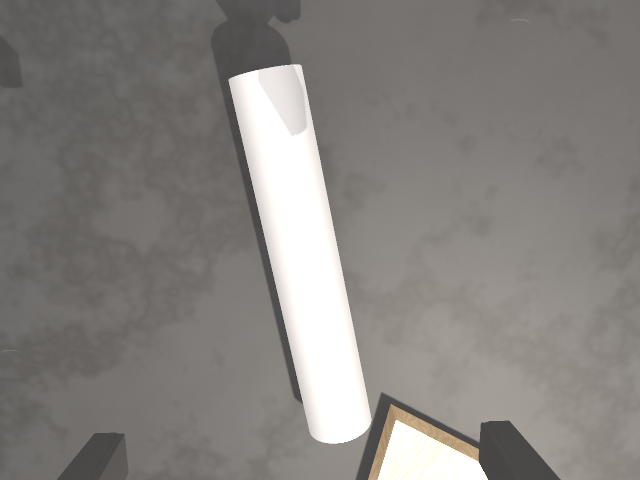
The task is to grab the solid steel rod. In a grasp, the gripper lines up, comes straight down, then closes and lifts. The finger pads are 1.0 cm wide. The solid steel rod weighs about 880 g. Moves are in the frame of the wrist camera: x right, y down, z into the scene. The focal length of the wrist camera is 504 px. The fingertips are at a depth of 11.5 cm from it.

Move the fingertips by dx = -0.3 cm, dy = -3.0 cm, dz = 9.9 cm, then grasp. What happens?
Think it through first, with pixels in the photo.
Open fingertips: (210, 281) and (399, 278)
Their height above the table: 2.4 cm
Way in: clear.
The fingers overlap it by 0.6 cm from their tips.
They meet a corner or a slope.
That's too steep for friction to hold.
Answer: It slips out of the fingers as they lift.
